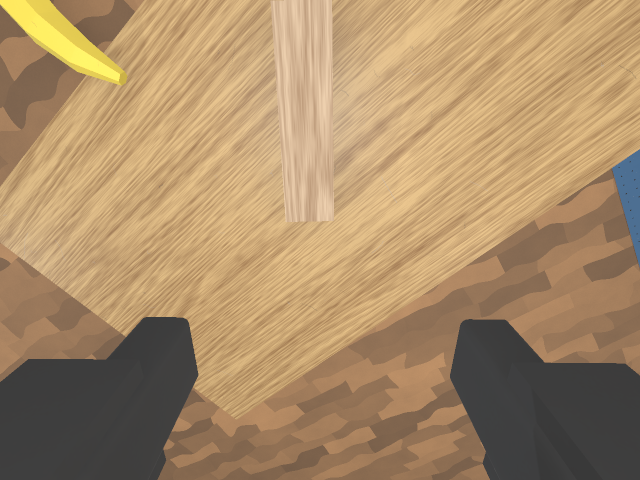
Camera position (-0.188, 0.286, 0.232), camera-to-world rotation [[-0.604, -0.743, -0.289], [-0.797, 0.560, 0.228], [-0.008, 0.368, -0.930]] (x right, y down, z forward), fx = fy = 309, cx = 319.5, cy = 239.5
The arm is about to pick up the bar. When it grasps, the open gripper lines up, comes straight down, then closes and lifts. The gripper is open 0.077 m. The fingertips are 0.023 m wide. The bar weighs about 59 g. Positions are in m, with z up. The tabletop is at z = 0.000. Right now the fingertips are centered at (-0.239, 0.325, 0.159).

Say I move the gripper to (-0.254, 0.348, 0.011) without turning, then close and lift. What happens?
The fingers miss it, and close on air.

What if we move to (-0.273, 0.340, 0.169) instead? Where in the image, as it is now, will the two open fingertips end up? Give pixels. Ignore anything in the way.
(223, 464) and (473, 467)

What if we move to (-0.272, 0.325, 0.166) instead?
(261, 433) and (514, 435)

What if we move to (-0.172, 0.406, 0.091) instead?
(34, 245) and (188, 246)

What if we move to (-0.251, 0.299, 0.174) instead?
(279, 373) and (598, 376)

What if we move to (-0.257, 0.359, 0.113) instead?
(207, 341) and (369, 342)

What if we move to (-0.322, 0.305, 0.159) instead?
(398, 470) and (614, 473)

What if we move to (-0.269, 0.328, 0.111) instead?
(273, 322) and (437, 323)
